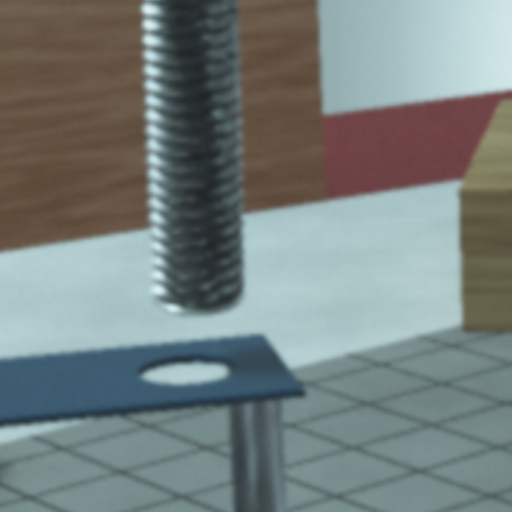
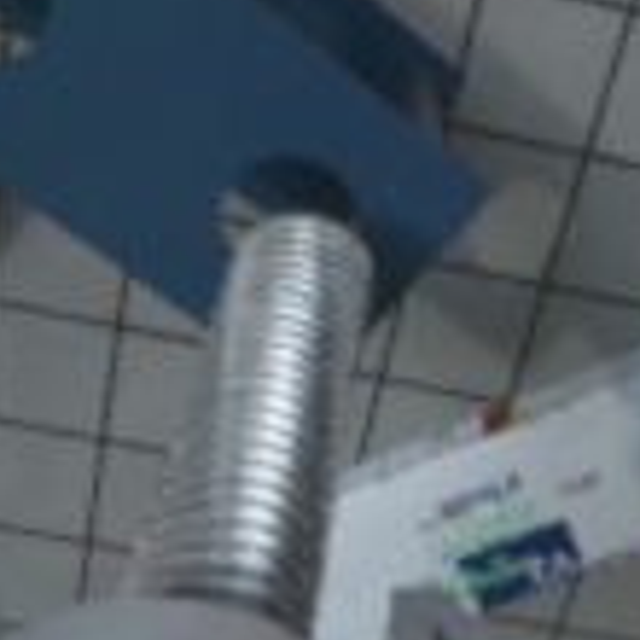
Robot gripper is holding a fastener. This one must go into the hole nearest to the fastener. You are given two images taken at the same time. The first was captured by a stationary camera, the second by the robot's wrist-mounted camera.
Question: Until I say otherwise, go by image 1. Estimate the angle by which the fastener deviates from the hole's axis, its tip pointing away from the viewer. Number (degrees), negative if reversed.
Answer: 8
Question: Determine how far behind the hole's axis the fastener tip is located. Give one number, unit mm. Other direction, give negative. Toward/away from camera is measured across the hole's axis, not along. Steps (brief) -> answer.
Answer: Image 1: tip at (198, 299), hole at (188, 369)
Image 2: tip at (303, 273), hole at (290, 223)
Let g be the gap along the axis, d the offset away from image 1's camera, and s the offset to the right in image 1
s ≈ 2.4 mm
In image 1 it looks 11.5 mm out along the axis: 0.96 g + 0.28 d = 11.5
In image 2 it looks 5.1 mm out along the axis: 0.36 g - 0.74 d + 0.57 s = 5.1
Solving: g = 11.8 mm, d = 0.7 mm
Answer: 0.7
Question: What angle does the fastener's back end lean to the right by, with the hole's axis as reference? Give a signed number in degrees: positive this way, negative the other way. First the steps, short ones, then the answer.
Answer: Tip at (198, 299)
50 mm back along its center line: (190, 11)
If it were straight, that would be at (183, 2)
The difference has a component of 6.8 px to the right
At about 6.23 px/mm, that's 6.8 / 6.23 = 1.1 mm
Its back end leans asin(1.1 / 50) = 1° that way, so its tip points to the left
Answer: 1
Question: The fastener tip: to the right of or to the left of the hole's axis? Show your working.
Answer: Tip at (198, 299), hole at (188, 369)
Gap along the axis ≈ 11.8 mm
Pushed straight in, it lands at (202, 367)
Its miss has a component of 14.3 px to the right
Scale that way ≈ 5.98 px/mm
Offset = 14.3 / 5.98 = 2.4 mm
Answer: right
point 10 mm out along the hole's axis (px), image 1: (185, 311)
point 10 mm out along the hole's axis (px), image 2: (285, 256)
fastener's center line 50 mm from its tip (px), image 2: (229, 571)
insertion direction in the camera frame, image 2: [0.01, -0.52, 0.86]
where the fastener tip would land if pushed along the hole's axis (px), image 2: (308, 234)
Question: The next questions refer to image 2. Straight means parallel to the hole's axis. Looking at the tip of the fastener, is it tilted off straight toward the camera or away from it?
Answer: Toward
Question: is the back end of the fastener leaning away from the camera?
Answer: yes
